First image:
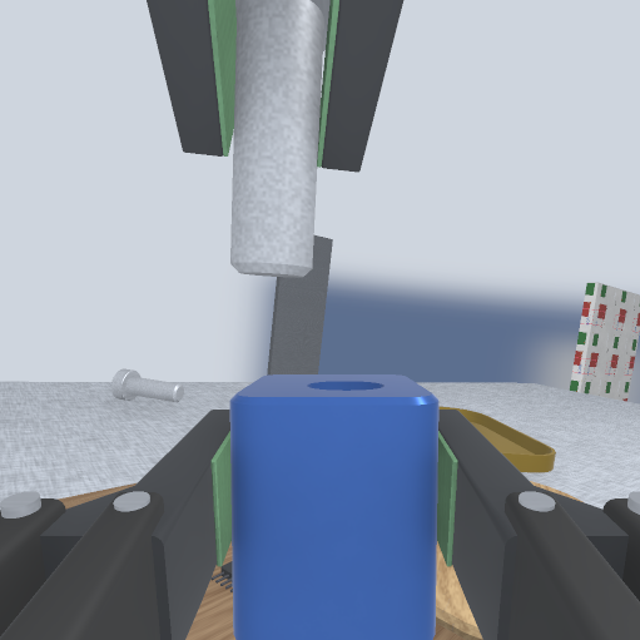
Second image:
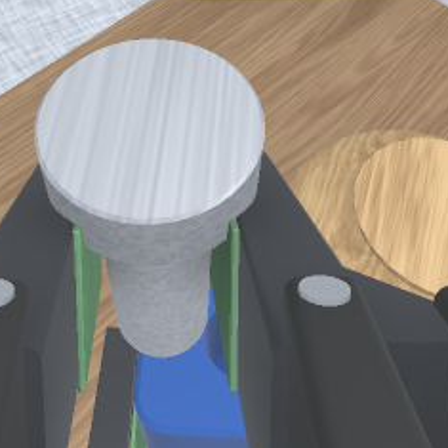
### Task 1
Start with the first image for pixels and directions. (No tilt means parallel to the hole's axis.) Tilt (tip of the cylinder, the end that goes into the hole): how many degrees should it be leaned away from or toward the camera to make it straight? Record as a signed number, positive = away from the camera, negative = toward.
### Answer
-4°
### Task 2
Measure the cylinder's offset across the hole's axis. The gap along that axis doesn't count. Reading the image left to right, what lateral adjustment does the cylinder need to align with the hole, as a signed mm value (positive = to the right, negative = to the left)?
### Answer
+16.4 mm
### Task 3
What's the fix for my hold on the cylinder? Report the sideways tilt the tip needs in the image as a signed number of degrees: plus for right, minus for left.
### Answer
3°
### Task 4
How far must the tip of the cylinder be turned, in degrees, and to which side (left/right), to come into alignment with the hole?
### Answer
3 degrees, right
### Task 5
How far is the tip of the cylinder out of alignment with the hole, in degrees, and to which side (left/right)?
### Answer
3 degrees, left
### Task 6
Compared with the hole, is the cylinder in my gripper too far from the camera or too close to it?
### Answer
It's too close to the camera.
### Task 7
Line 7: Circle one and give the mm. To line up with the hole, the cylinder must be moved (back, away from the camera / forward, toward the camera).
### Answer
Back, away from the camera, 6.1 mm
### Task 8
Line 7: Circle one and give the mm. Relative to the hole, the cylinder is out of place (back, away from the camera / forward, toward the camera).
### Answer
Forward, toward the camera, 6.1 mm
